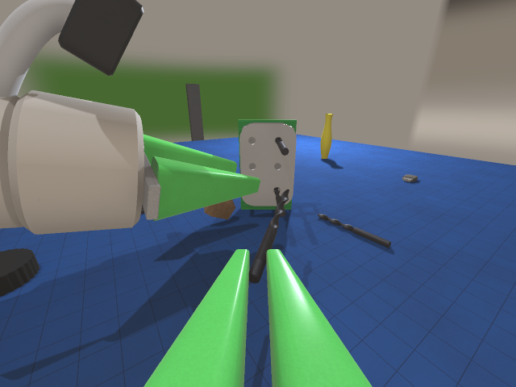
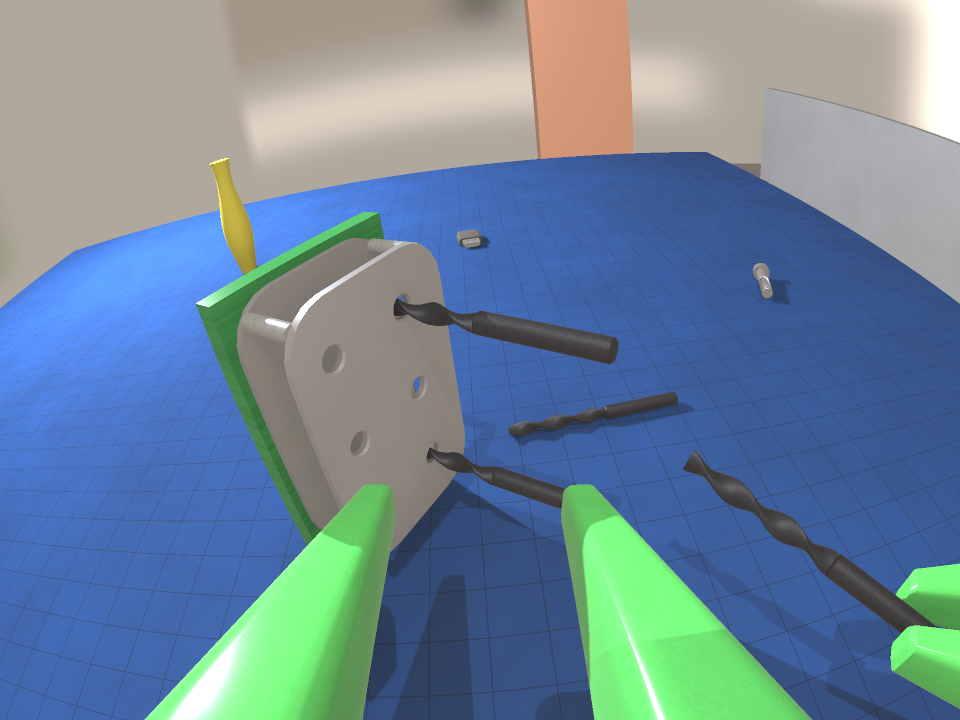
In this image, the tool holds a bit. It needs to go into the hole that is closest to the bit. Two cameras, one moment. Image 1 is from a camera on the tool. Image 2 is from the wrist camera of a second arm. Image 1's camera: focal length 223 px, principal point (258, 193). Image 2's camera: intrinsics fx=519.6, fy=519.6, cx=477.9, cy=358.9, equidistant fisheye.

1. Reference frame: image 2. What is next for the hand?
Swing the bit's rear end 20 degrees up in the image and 5 degrees away from the camera, pivoting on its leading end. Move the bit 1.1 mm down in the image and 0.7 mm away from the camera. Then push it straight in.
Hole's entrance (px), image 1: (277, 166)
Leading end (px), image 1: (286, 192)
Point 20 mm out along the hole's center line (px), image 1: (279, 171)
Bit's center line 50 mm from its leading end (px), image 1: (270, 235)
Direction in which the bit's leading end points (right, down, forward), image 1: [0.30, -0.51, 0.80]
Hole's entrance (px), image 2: (419, 388)
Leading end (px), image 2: (689, 459)
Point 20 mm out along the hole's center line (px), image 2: (473, 404)
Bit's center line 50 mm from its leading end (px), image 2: (845, 574)
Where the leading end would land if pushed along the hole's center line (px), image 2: (419, 384)
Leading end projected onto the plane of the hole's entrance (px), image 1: (277, 165)
